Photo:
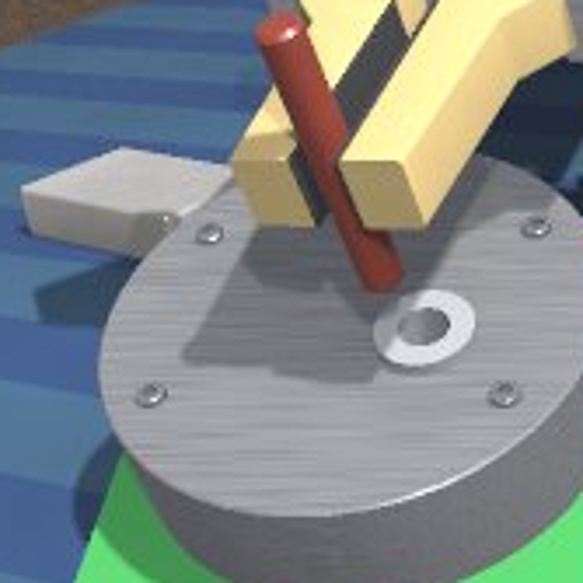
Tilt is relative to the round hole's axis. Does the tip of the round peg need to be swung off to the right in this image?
No.
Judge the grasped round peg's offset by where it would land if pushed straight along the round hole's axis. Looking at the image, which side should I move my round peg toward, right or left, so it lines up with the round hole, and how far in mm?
Right, 4 mm
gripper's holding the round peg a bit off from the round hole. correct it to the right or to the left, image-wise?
to the right
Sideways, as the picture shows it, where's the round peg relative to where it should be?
Too far left
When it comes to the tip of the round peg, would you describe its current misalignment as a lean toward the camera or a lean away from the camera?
Toward
